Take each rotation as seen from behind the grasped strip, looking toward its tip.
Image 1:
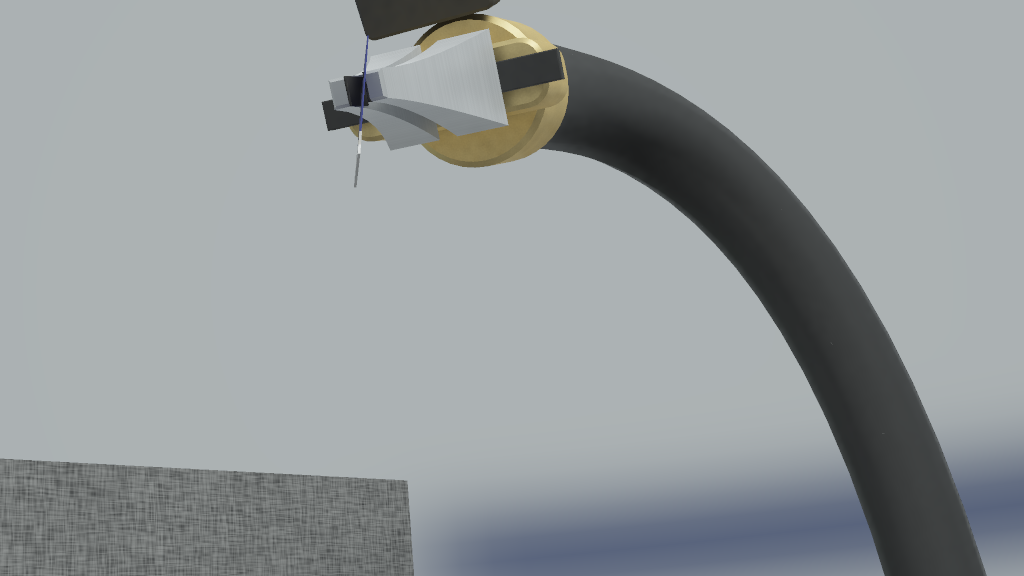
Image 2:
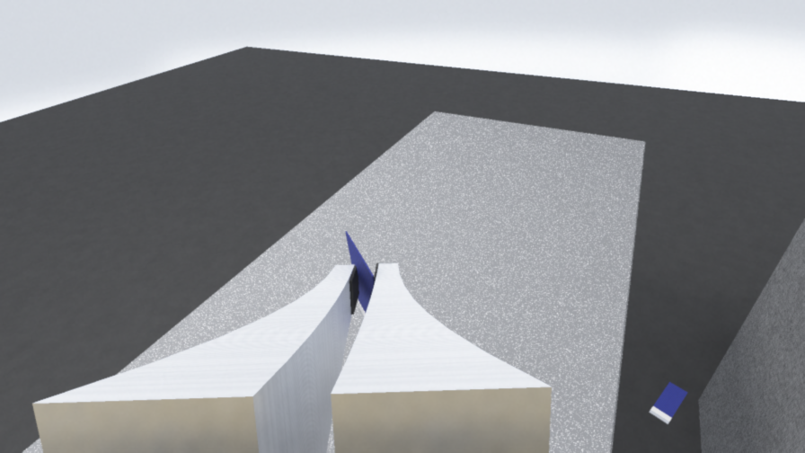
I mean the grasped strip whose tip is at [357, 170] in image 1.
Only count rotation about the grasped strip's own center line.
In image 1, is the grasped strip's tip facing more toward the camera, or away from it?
Toward
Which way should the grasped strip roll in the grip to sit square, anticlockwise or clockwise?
Clockwise
